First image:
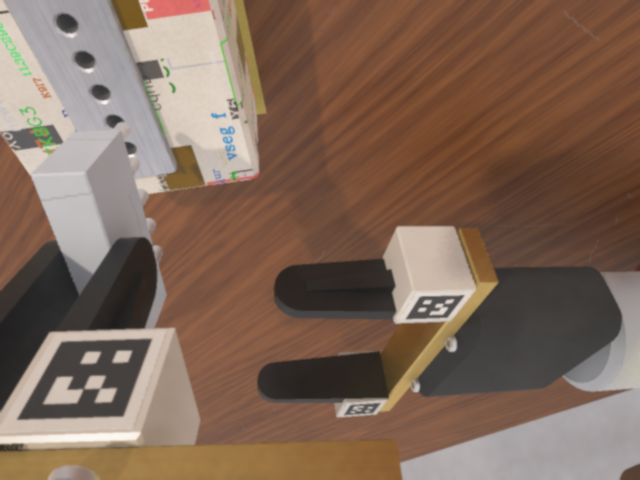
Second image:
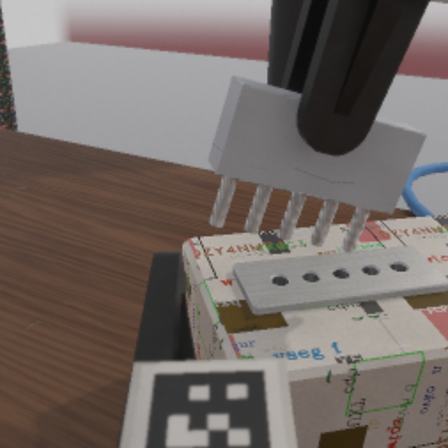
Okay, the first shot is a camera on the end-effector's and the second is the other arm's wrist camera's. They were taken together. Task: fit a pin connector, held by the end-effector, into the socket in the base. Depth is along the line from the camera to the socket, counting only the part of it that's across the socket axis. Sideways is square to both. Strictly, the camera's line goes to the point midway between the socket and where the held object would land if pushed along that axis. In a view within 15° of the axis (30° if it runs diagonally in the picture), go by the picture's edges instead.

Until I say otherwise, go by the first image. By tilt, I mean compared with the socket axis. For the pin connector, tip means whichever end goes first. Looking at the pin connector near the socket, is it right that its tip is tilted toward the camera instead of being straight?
No
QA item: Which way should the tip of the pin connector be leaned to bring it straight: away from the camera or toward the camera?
The tip should be leaned 11° toward the camera.
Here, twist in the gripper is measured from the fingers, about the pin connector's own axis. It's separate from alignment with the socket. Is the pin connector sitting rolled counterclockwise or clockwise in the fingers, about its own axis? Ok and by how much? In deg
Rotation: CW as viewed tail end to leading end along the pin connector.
0°
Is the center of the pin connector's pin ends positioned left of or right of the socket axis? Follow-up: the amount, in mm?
right, 13.2 mm
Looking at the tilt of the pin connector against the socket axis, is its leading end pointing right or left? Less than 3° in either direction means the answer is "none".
right
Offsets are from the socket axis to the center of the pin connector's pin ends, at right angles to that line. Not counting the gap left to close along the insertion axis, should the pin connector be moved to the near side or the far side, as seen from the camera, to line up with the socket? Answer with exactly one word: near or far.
near
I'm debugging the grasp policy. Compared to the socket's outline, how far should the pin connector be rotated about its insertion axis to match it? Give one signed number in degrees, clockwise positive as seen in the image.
-4°
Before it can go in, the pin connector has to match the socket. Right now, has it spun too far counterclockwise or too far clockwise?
clockwise
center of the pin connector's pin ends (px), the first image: (141, 194)
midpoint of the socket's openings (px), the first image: (100, 94)
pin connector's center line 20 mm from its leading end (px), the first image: (112, 243)
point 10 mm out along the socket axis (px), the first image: (92, 120)
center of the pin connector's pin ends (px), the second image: (283, 237)
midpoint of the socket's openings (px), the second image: (341, 272)
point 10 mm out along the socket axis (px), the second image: (347, 238)
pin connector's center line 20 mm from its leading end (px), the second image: (314, 152)
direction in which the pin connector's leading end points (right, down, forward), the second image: [-0.28, 0.88, 0.39]
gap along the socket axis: 14.6 mm
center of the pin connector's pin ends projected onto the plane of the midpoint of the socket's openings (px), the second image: (277, 291)
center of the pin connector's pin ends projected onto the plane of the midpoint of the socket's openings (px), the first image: (148, 154)
